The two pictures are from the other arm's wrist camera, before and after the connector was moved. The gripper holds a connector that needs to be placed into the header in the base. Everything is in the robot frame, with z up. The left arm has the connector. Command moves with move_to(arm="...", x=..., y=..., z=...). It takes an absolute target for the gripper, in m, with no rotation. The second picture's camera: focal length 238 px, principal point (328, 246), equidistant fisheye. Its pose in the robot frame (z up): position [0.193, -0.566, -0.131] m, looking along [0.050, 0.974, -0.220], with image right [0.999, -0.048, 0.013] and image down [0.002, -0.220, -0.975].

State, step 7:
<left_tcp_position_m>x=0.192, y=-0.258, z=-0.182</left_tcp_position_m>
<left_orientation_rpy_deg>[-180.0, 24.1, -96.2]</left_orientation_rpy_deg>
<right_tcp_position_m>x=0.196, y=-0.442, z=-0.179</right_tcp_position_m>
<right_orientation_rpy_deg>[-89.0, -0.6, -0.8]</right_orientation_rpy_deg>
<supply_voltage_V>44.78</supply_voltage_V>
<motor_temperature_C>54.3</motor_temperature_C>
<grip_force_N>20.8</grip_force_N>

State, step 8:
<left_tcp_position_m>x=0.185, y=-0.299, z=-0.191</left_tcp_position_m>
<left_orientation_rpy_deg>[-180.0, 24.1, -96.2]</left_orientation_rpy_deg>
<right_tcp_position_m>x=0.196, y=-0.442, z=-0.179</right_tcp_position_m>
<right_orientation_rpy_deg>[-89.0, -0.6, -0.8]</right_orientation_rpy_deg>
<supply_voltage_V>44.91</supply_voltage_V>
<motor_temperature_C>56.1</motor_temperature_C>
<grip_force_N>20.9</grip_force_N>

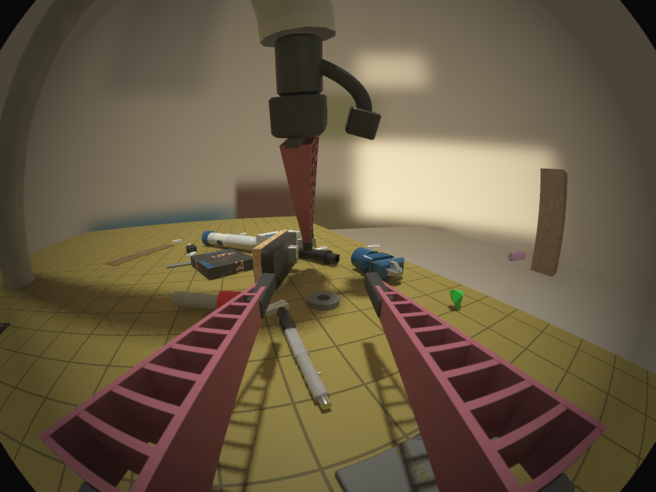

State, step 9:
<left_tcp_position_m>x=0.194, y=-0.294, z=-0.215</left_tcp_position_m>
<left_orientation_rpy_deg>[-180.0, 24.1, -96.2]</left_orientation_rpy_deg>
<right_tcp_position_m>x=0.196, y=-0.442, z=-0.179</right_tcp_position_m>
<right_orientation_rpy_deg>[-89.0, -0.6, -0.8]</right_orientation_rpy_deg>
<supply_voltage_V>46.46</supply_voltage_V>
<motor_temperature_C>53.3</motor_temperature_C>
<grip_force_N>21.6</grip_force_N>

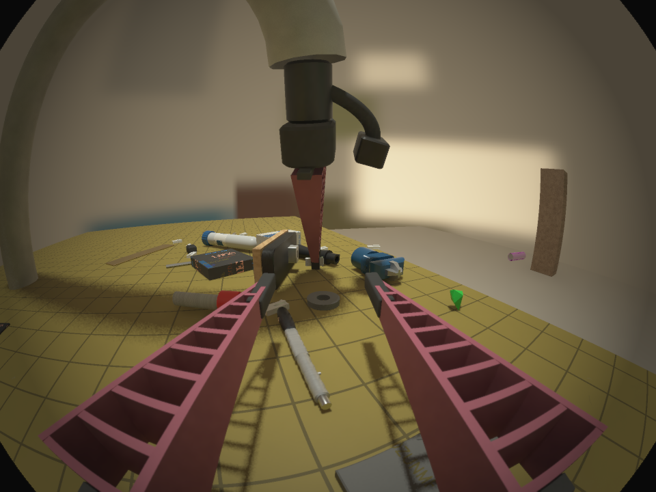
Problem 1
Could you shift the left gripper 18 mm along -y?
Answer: move_to(arm="left", x=0.194, y=-0.312, z=-0.215)
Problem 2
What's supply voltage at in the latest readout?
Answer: 46.46 V
